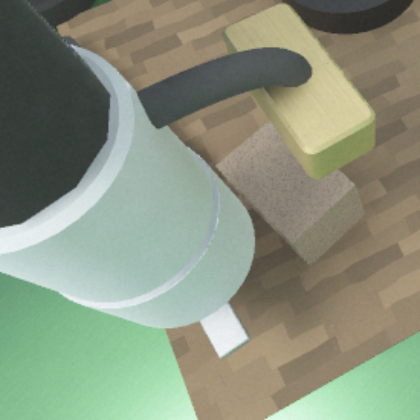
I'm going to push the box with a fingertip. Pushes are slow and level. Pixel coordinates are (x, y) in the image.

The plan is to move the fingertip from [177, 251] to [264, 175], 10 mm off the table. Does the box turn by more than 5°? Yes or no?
Yes
